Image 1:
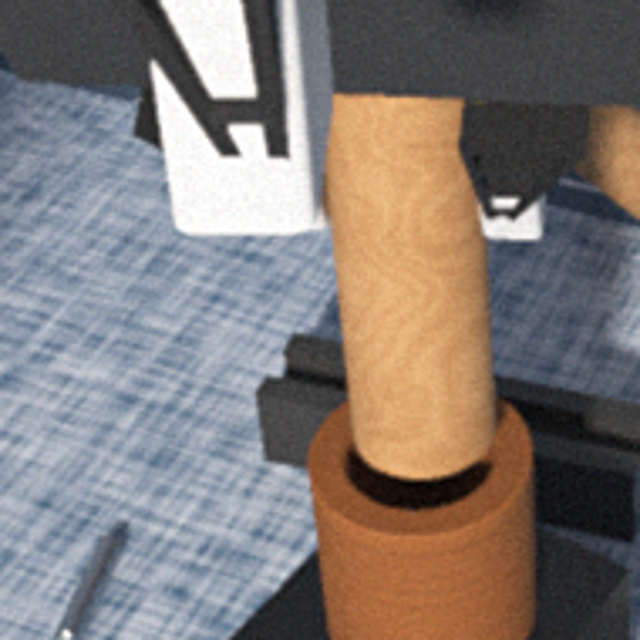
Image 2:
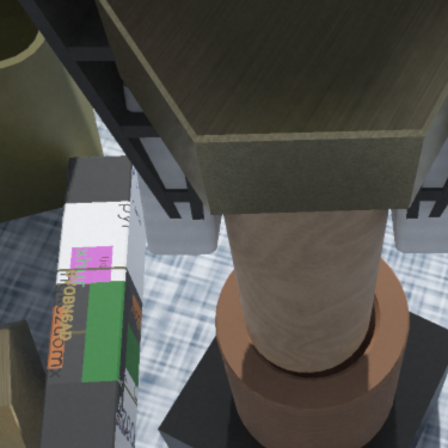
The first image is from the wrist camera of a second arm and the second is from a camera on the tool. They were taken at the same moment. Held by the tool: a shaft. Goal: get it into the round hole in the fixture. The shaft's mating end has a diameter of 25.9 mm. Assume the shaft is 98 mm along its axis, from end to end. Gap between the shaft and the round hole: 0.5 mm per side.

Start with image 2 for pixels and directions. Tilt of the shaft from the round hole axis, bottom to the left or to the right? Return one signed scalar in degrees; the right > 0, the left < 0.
-0.6

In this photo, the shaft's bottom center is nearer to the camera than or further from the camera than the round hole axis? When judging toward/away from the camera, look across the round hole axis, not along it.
Nearer

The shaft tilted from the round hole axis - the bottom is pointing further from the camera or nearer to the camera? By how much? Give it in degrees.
Further, 2.8°

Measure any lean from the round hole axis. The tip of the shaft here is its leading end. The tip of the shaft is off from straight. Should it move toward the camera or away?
toward
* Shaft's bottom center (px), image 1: (425, 428)
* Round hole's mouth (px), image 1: (420, 452)
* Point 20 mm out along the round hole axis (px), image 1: (414, 372)
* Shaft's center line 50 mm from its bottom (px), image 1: (407, 202)
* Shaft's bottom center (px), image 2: (307, 311)
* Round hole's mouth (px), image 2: (312, 315)
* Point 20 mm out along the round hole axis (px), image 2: (311, 274)
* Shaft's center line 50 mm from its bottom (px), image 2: (306, 197)
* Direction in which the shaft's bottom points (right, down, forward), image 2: [-0.04, 0.43, 0.90]
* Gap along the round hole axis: 5.1 mm
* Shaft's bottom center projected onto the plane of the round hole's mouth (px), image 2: (307, 321)
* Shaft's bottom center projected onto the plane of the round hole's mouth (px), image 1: (426, 448)
